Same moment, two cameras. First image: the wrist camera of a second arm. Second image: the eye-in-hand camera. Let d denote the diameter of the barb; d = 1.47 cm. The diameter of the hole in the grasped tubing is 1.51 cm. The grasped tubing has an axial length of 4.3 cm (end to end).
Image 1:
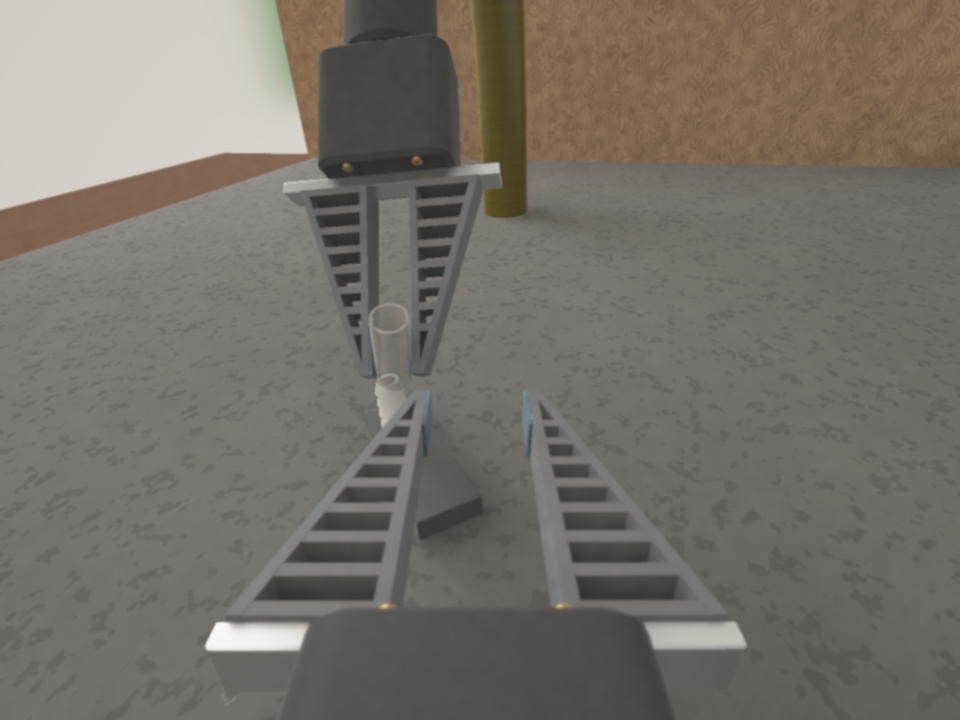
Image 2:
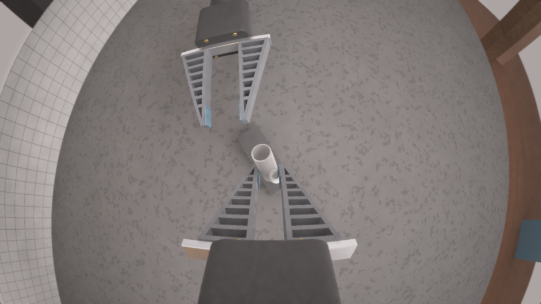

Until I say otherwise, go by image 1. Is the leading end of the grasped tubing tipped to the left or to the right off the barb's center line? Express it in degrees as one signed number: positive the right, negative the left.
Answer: -2

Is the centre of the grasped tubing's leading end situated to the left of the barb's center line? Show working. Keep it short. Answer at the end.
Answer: Leading end at x=395, y=376, barb at x=387, y=380
Gap along the axis ≈ 3.2 mm
Pushed straight on, it lands at x=396, y=381
Its miss has a component of 7.8 px to the right
Scale that way ≈ 2.04 px/mm
Offset = 7.8 / 2.04 = 3.8 mm
=> No

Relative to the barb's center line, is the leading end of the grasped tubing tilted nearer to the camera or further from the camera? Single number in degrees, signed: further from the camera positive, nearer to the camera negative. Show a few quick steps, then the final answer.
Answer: If it were straight, the grasped tubing would be seen about 57° from end-on
It's seen about 36° from end-on
Its back end leans 57 - 36 = 21° nearer to the camera, so its leading end points further from the camera
=> 21

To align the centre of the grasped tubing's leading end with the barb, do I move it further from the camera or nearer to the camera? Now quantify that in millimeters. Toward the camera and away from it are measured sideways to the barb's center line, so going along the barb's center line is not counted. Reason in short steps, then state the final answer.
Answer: Leading end at x=395, y=376, barb at x=387, y=380
Gap along the axis ≈ 3.2 mm
Pushed straight on, it lands at x=396, y=381
Its miss has a component of 3.0 px nearer to the camera
Scale that way ≈ 1.1 px/mm
Offset = 3.0 / 1.1 = 2.7 mm
=> 2.7 mm further
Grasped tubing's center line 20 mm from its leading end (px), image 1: x=392, y=351
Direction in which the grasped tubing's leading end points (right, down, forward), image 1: [-0.07, 0.61, 0.79]
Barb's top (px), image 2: x=275, y=175
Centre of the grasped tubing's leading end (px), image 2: x=270, y=173
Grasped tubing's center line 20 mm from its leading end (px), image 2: x=266, y=165
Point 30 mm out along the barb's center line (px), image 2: x=274, y=173
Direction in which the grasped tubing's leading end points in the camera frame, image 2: [0.19, 0.51, 0.84]
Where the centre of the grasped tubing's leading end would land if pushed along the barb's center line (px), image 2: x=271, y=174
